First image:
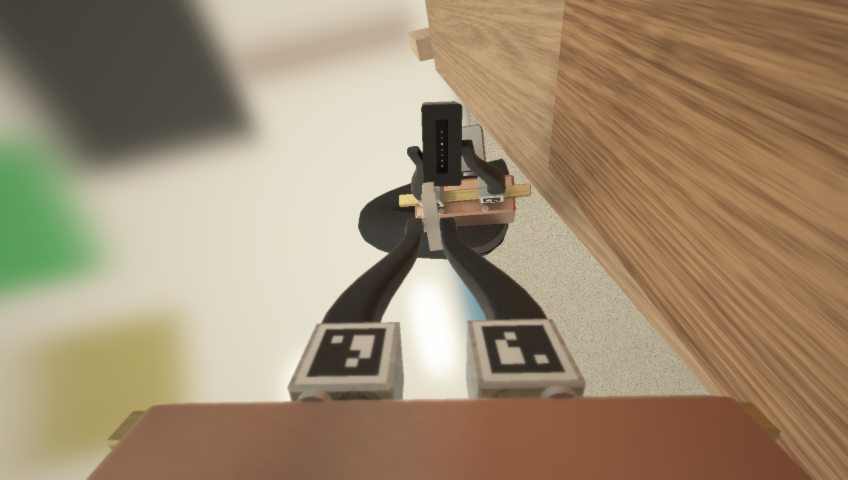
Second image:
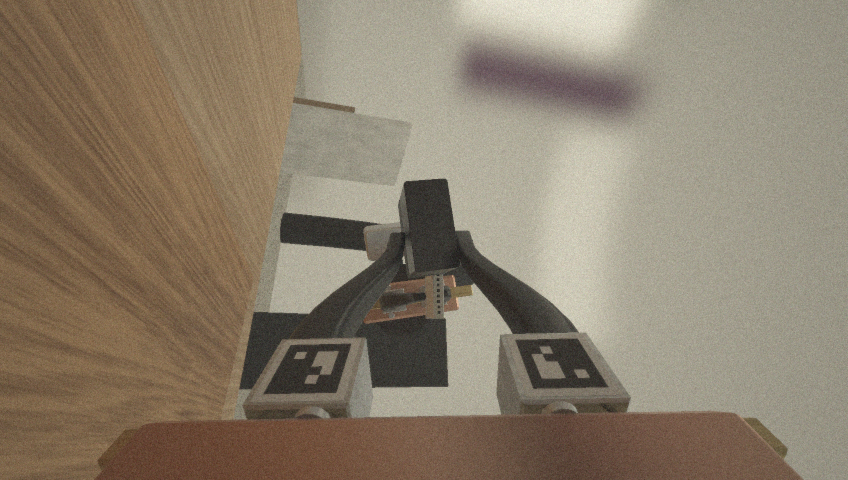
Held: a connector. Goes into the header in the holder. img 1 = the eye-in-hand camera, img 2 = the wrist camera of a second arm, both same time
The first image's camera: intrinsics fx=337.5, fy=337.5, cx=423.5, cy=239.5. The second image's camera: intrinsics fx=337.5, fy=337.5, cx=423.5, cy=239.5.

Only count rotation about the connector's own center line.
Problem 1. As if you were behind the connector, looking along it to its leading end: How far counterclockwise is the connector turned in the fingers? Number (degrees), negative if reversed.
7.0

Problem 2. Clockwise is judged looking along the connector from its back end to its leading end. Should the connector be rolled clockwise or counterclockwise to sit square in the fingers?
Clockwise

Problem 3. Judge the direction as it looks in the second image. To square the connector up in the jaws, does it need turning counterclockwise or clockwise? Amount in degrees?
Counterclockwise, 7.0 deg

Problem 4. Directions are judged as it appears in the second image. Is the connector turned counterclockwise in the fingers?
No
